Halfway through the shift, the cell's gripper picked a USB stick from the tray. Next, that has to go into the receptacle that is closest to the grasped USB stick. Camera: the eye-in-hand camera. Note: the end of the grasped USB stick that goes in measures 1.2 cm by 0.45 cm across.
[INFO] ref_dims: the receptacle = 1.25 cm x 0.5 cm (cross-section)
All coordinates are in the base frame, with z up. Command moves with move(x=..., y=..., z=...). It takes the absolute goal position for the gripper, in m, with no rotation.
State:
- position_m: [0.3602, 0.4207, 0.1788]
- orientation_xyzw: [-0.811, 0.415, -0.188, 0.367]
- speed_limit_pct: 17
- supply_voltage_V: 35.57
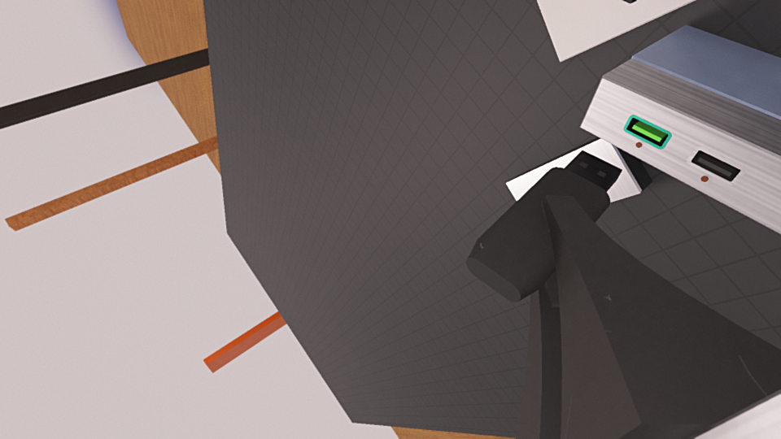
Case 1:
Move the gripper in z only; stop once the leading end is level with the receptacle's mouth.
move(x=0.3602, y=0.4207, z=0.1419)

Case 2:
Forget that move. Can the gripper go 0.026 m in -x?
move(x=0.3342, y=0.4207, z=0.1788)
